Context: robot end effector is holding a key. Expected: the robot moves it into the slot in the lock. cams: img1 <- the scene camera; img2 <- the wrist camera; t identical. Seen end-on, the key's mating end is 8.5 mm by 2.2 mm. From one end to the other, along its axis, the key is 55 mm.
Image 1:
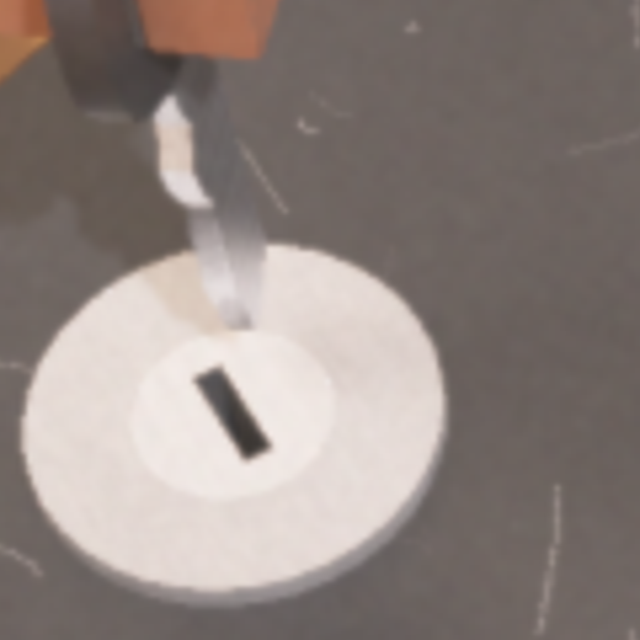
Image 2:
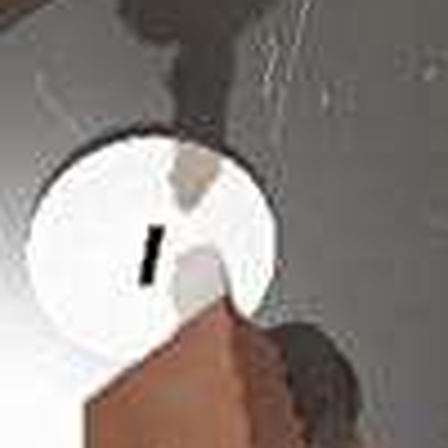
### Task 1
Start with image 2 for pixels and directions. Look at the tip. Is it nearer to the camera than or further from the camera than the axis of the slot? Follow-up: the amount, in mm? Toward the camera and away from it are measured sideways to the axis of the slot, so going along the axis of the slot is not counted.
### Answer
2 mm nearer
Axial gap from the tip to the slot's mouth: 6 mm
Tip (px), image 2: (186, 259)
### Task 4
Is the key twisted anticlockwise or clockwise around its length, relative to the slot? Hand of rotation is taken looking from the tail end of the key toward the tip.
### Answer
Clockwise
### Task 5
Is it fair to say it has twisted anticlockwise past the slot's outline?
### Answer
No
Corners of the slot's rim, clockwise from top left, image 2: (147, 221), (168, 224), (154, 289), (134, 286)
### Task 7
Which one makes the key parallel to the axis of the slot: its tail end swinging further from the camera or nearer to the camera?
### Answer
Further
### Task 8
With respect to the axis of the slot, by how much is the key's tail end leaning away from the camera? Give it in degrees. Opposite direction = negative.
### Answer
-2.7
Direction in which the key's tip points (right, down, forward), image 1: [0.11, 0.55, 0.83]
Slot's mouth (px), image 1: (232, 413)
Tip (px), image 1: (244, 315)
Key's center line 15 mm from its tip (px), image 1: (206, 180)
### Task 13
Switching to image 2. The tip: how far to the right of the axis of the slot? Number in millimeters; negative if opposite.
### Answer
4
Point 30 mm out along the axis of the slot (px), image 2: (170, 381)
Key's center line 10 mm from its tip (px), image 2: (194, 294)
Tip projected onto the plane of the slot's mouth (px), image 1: (256, 365)
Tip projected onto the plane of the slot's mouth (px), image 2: (182, 238)
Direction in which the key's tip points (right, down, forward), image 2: [0.04, -0.48, 0.87]
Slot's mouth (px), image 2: (151, 256)
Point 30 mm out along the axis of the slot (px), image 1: (168, 152)
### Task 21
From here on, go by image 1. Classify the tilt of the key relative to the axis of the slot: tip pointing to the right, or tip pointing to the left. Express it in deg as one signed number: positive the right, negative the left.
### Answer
1.5
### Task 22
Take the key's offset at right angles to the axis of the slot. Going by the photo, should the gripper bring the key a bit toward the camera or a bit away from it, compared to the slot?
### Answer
A bit toward the camera, 4 mm.
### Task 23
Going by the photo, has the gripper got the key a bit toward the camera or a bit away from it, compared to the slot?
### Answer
A bit away from the camera, 4 mm.
